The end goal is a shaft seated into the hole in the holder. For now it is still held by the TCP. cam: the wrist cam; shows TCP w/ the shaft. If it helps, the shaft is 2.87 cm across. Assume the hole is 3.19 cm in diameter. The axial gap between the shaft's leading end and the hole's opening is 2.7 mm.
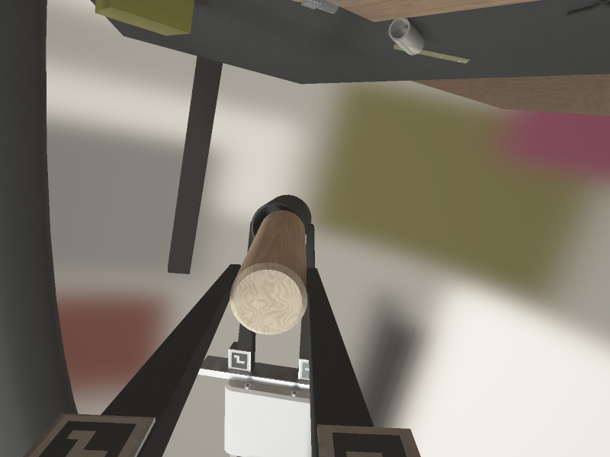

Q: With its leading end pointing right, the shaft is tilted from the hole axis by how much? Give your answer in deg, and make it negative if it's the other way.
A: -10

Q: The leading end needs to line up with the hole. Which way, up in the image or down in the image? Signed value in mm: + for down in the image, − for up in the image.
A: -1

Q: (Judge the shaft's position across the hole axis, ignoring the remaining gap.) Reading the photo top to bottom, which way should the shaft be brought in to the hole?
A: Toward the top

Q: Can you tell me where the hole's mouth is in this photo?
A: (276, 229)

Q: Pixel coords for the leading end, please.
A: (282, 231)

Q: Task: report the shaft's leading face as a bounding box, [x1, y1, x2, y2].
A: [263, 212, 301, 250]

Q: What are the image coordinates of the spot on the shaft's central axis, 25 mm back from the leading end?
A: (280, 242)

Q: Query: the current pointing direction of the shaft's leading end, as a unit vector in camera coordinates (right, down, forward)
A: [0.00, -0.23, 0.97]

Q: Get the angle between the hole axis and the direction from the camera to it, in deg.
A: 19

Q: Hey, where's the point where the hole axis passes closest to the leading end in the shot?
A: (276, 229)

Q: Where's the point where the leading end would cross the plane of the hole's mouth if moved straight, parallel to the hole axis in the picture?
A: (283, 230)

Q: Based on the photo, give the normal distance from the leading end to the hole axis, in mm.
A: 4
